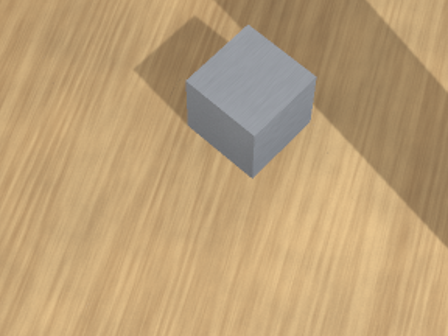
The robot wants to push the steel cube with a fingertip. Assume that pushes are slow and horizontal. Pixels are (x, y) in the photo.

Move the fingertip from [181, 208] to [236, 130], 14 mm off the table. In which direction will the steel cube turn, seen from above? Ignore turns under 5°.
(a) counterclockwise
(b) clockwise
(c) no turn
c
